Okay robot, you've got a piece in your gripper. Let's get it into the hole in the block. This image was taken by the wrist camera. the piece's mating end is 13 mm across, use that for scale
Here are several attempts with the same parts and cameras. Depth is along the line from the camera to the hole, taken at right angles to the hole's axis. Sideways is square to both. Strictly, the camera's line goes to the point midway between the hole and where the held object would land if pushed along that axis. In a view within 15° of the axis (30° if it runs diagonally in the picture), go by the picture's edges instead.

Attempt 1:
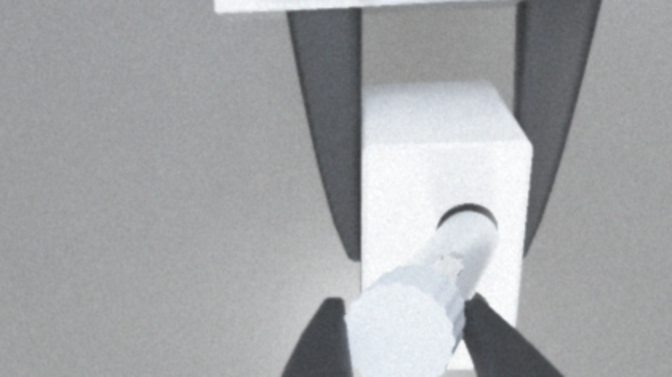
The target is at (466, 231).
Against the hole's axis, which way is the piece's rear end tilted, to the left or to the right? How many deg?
11 deg left

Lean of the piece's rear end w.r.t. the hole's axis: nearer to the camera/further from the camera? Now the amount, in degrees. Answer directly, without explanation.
16 deg nearer

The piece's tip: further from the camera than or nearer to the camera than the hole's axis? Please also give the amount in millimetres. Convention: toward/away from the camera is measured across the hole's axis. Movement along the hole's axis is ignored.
0 mm
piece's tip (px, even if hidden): (468, 240)
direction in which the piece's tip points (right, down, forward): [0.39, -0.26, 0.88]
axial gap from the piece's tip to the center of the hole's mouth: 5 mm

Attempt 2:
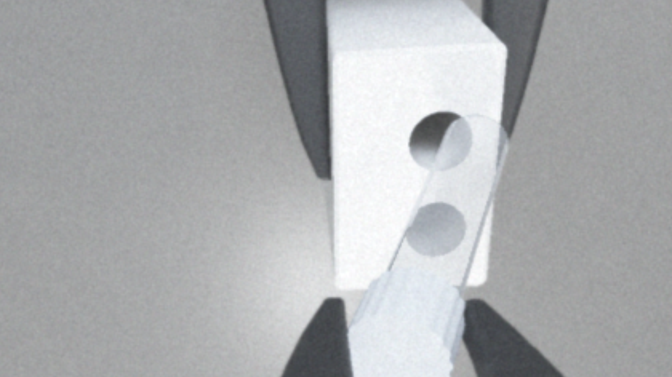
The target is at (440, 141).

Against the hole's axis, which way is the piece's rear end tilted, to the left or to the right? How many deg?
20 deg left
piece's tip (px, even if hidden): (476, 141)
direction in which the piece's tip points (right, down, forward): [0.37, -0.58, 0.73]
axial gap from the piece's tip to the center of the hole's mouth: 7 mm

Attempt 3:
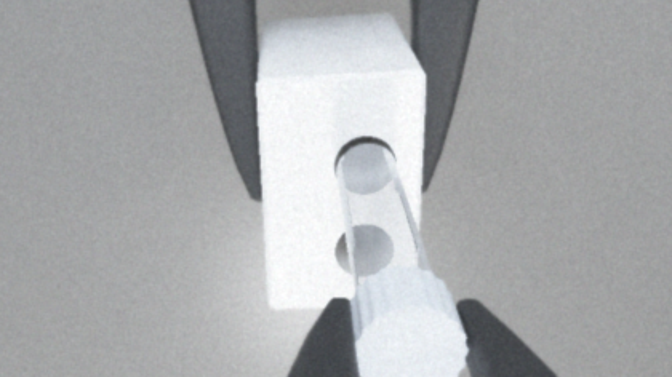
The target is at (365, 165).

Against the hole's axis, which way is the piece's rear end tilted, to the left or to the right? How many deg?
0 deg

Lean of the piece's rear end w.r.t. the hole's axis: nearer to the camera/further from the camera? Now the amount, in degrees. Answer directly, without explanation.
0 deg

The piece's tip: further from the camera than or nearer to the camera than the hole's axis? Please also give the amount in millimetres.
0 mm
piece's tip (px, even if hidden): (366, 170)
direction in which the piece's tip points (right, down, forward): [0.05, -0.50, 0.86]
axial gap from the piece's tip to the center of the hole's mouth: 3 mm

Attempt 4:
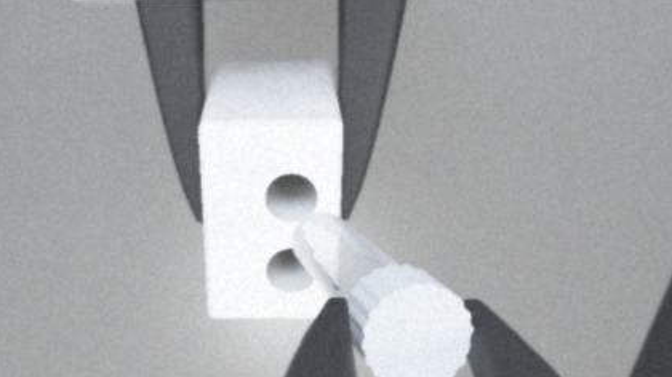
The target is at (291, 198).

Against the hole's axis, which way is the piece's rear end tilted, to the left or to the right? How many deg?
9 deg right

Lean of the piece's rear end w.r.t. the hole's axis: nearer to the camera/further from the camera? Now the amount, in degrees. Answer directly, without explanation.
14 deg nearer

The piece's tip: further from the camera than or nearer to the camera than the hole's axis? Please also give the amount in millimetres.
2 mm nearer
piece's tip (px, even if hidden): (320, 239)
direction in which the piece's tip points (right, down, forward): [-0.09, -0.27, 0.96]
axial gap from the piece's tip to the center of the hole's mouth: 30 mm

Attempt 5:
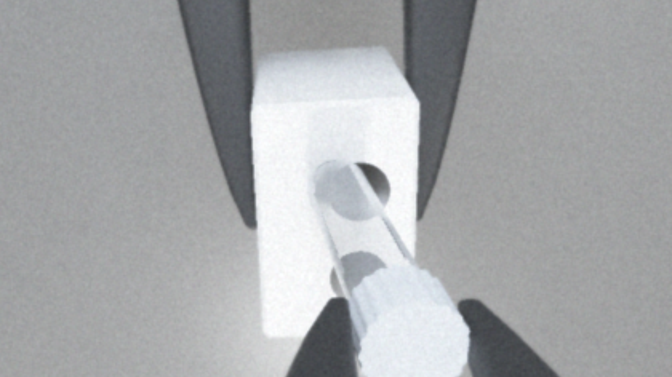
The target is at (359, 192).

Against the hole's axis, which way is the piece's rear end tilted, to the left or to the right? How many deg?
5 deg right

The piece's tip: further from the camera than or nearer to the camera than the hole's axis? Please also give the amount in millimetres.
3 mm nearer
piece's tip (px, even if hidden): (335, 186)
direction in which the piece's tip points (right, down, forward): [-0.05, -0.45, 0.89]
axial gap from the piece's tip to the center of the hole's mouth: 1 mm

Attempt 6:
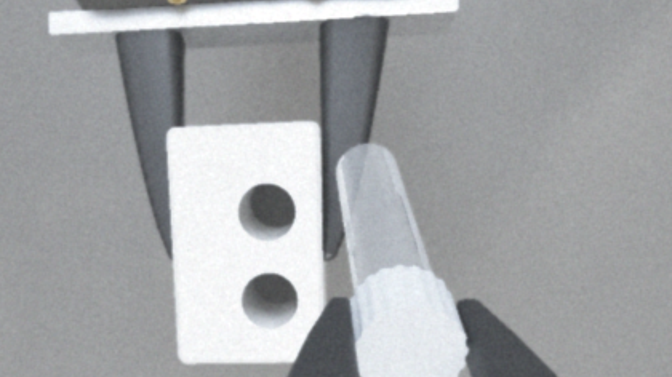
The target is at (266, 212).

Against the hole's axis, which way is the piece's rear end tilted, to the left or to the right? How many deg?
4 deg right

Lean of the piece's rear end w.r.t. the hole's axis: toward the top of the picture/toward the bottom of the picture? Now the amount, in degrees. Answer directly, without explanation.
19 deg down

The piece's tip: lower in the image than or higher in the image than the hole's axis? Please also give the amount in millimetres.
10 mm higher
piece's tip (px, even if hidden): (366, 170)
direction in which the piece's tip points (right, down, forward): [0.05, -0.50, 0.86]

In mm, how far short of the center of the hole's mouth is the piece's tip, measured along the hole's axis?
Can't tell exactly from nearly end-on: about 0 to 22 mm. A look from the side would settle it.

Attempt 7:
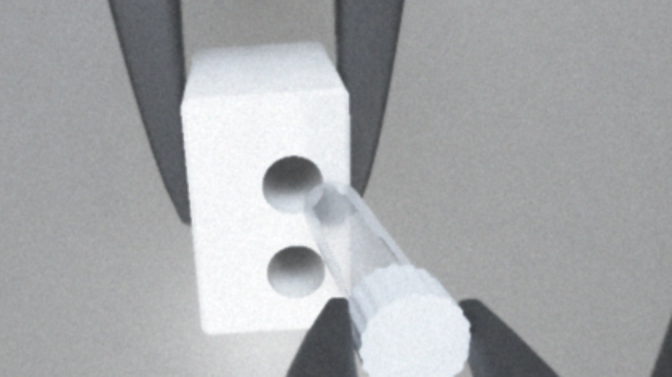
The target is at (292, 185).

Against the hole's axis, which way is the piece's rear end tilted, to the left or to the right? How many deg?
5 deg right

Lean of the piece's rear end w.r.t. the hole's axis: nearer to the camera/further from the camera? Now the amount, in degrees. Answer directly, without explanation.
3 deg nearer

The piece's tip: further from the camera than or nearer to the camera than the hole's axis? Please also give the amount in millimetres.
7 mm further
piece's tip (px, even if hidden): (331, 208)
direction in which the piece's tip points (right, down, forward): [-0.06, -0.38, 0.92]
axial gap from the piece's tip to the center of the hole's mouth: 1 mm

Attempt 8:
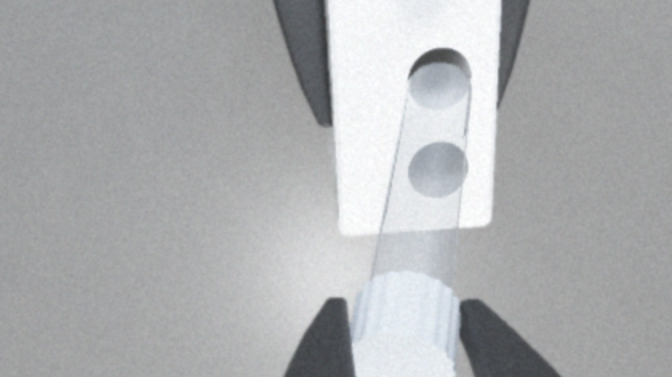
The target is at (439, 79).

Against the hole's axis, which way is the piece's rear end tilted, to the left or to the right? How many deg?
20 deg left

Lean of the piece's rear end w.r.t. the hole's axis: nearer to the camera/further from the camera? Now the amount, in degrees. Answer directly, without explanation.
9 deg further

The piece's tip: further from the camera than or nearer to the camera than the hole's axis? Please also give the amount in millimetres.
3 mm nearer
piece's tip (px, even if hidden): (439, 88)
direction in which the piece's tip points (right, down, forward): [0.24, -0.73, 0.64]
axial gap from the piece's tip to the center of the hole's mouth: 15 mm
